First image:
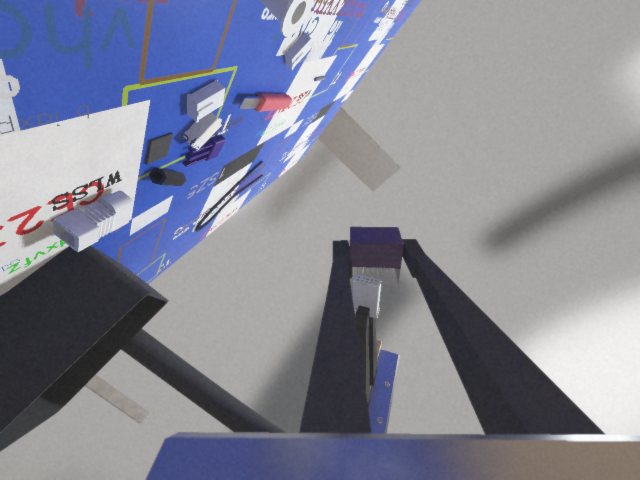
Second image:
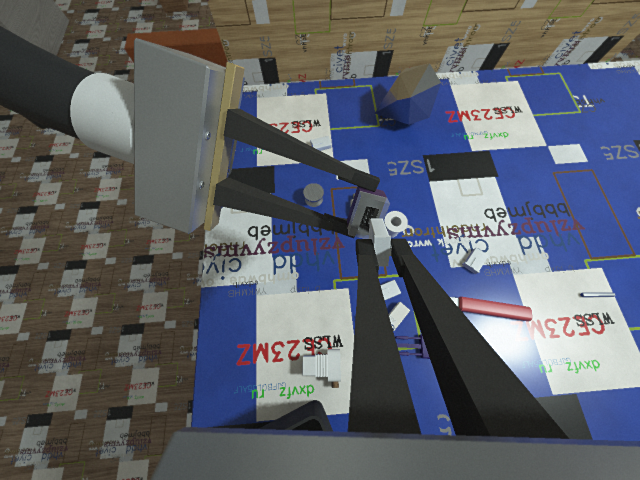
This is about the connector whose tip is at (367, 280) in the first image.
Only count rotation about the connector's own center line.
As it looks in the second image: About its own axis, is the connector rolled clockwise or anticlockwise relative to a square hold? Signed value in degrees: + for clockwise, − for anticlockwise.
0.0
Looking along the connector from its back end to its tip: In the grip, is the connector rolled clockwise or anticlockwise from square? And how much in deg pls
0.0°
